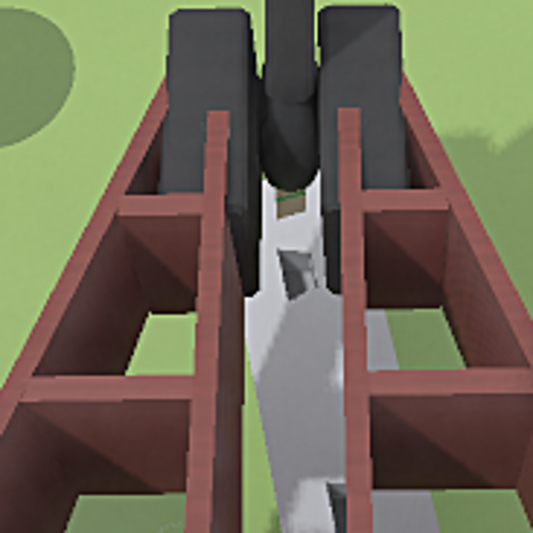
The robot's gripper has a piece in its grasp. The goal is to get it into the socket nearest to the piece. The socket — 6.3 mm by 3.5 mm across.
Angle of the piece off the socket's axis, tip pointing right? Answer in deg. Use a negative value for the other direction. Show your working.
Tip at (290, 195)
30 mm back along its center line: (290, 37)
If it were straight, that would be at (273, 40)
The difference has a component of 17.2 px right
At about 11.87 px/mm, that's 17.2 / 11.87 = 1.4 mm
Its tail end leans asin(1.4 / 30) = 3° that way, so its tip points left
So: -3
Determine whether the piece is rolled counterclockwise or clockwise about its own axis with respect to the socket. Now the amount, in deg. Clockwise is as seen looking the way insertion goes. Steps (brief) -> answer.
Across its tip, its midline runs from (276, 195) to (305, 195)
Matched to the socket, that would run from (276, 198) to (304, 192)
So it's rolled about 12° clockwise
So: Clockwise, 12 deg
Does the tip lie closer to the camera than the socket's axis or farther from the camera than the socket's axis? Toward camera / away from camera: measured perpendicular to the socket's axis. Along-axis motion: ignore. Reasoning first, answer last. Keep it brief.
Tip at (290, 195), socket at (298, 271)
Gap along the axis ≈ 23.3 mm
Pushed straight in, it lands at (301, 285)
Its miss has a component of 13.8 px closer to the camera
Scale that way ≈ 8.49 px/mm
Offset = 13.8 / 8.49 = 1.6 mm
So: Closer
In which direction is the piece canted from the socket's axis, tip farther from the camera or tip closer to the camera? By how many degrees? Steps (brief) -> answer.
Tip at (290, 195)
30 mm back along its center line: (290, 37)
If it were straight, that would be at (273, 40)
The difference has a component of 1.7 px farther from the camera
At about 10.22 px/mm, that's 1.7 / 10.22 = 0.2 mm
Its tail end leans asin(0.2 / 30) = 0° that way
So: 0 deg
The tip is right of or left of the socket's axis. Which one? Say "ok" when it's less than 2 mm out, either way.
ok
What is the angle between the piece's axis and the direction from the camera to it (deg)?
26 deg
